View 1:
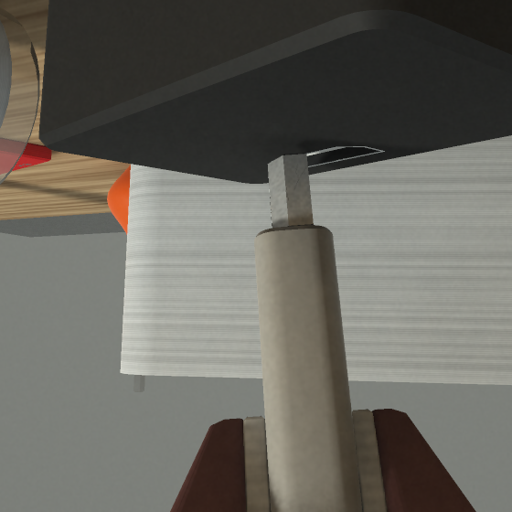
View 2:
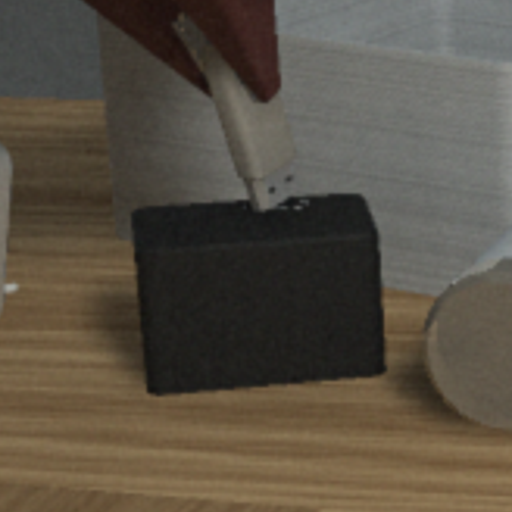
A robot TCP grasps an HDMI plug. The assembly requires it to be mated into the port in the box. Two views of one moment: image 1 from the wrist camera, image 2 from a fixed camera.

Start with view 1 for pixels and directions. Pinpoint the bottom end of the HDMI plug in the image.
[287, 177]
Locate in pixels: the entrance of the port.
[322, 156]
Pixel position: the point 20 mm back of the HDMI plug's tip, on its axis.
[300, 342]
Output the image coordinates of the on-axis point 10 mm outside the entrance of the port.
[323, 235]
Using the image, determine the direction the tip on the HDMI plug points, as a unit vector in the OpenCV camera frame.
[-0.06, -0.91, 0.42]
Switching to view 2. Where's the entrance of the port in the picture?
[277, 205]
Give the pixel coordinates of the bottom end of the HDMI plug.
[278, 199]
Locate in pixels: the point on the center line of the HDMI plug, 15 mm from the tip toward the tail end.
[261, 144]
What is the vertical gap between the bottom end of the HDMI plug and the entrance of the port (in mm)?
3
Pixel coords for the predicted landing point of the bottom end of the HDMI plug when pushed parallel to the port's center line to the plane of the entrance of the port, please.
[279, 212]
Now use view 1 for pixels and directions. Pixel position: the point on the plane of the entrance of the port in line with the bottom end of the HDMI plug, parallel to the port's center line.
[287, 149]
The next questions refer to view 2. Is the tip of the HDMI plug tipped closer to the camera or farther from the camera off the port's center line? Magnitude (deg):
6° farther
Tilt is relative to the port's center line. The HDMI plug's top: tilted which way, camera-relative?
Toward the camera.
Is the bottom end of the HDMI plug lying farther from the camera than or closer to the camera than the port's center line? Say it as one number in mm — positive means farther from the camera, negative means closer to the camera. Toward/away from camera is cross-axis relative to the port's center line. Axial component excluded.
-6
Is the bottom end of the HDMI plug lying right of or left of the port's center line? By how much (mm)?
0 mm
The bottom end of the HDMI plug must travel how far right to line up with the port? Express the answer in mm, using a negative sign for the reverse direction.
0
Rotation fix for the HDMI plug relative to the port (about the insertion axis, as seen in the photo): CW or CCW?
CW
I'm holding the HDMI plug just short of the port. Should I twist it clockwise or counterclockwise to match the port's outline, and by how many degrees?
Clockwise, 42 degrees.
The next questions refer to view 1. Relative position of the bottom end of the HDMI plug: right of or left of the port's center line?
left
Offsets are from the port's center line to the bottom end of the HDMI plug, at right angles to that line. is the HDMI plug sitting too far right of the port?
no
